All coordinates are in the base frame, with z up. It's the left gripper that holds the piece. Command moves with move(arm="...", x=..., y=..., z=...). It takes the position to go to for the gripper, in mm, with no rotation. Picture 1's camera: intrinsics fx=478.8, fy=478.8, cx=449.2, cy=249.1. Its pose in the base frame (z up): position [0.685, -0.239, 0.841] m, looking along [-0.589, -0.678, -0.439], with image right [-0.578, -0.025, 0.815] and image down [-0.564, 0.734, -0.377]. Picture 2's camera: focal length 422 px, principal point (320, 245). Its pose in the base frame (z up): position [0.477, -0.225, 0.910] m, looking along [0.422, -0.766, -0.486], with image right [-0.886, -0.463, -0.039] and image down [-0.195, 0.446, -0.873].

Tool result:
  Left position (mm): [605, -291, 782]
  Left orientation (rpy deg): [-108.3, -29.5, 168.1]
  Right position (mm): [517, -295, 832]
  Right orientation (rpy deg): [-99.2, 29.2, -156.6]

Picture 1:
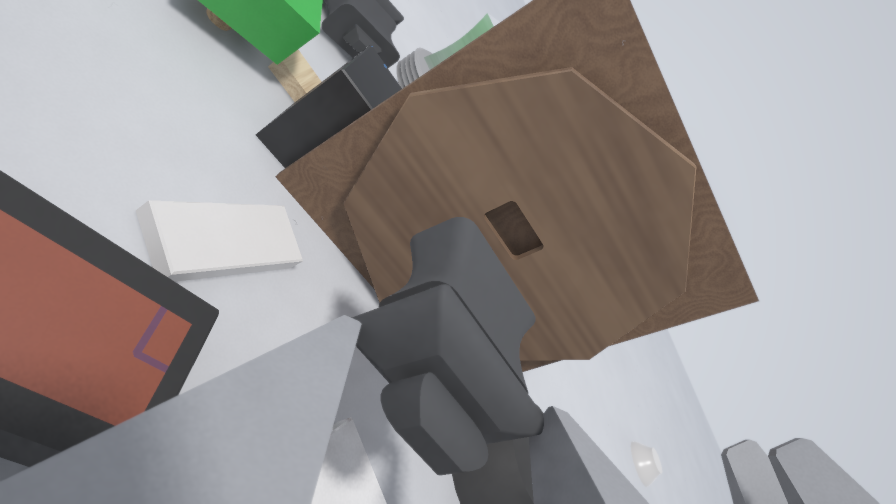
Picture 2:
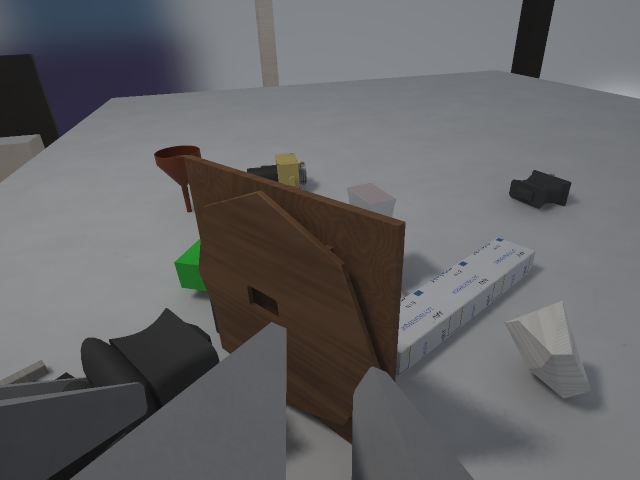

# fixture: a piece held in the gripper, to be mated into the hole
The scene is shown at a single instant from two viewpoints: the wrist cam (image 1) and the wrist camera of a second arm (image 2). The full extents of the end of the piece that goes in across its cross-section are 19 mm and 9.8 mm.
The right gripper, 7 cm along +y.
move(arm="right", x=517, y=-225, z=832)
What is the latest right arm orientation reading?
[-99.2, 29.2, -156.6]
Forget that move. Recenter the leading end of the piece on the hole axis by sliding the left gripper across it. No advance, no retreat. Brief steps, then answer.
Now at [605, -291, 782]
Move by [-8, 2, 5]
x: 605 - 8 = 597
y: -291 + 2 = -289
z: 782 + 5 = 787
Answer: move(arm="left", x=597, y=-289, z=787)
